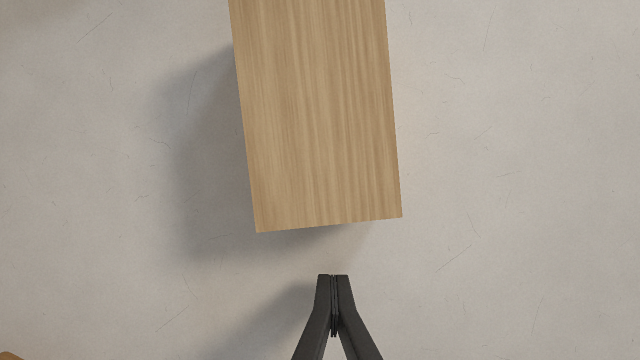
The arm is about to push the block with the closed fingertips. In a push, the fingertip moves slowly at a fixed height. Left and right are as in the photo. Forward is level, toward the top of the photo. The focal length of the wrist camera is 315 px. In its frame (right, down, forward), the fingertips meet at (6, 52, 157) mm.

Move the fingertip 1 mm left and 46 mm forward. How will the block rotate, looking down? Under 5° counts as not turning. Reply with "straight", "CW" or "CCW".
straight

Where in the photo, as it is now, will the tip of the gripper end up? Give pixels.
(330, 193)

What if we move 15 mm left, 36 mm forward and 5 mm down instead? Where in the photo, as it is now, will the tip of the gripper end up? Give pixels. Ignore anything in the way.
(301, 212)

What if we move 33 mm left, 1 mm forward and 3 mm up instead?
(265, 285)
